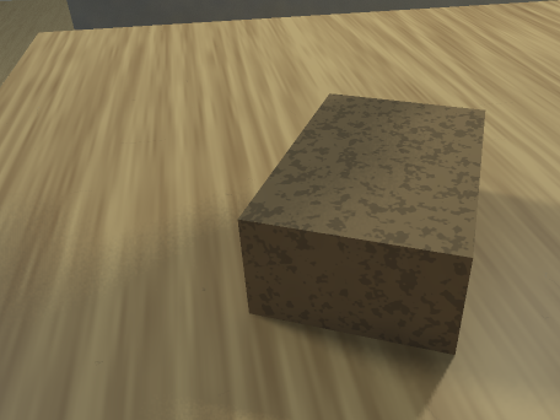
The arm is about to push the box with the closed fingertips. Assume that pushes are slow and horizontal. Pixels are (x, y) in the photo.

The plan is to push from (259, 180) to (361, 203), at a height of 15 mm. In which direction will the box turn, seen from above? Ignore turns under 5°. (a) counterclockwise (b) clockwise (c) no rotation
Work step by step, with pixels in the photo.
In the photo, it goes mostly right.
The center of mass is at (380, 200). Projected to the push's height, it's at (380, 206).
The push's line passes through the center of mass.
Pushing right, through the center of mass, slides it with almost no turn.
Answer: c
